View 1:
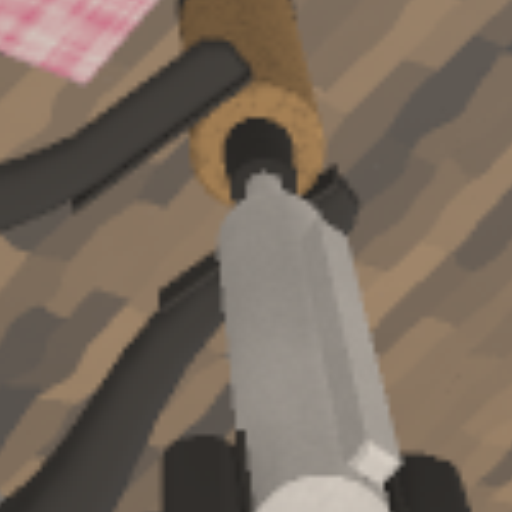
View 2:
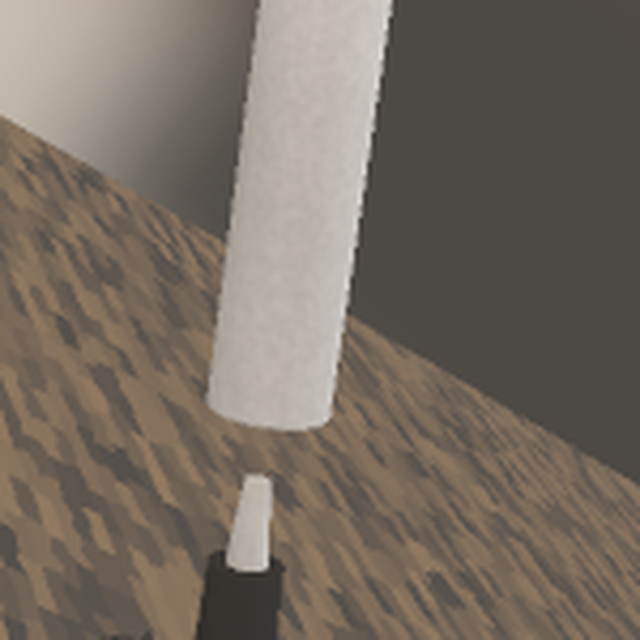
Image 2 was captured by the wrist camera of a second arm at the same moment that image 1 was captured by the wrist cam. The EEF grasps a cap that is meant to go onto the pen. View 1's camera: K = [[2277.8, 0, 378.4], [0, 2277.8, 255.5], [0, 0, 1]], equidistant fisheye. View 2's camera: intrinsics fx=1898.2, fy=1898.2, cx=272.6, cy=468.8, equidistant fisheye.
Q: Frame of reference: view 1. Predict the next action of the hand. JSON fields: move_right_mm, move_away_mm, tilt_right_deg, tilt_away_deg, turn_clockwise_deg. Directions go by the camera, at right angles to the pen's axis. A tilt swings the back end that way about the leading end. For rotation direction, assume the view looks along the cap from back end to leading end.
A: {"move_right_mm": 0.0, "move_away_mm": 0.0, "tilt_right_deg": 0, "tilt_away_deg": 0, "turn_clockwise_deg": 0}
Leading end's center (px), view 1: (272, 241)
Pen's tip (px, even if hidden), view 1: (268, 218)
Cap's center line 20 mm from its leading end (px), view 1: (287, 335)
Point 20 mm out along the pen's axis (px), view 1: (283, 307)
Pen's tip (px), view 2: (258, 479)
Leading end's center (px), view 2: (267, 412)
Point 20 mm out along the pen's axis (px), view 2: (293, 232)
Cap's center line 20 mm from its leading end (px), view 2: (303, 161)
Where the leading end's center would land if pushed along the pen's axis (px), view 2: (258, 479)
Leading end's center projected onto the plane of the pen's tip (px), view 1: (268, 218)
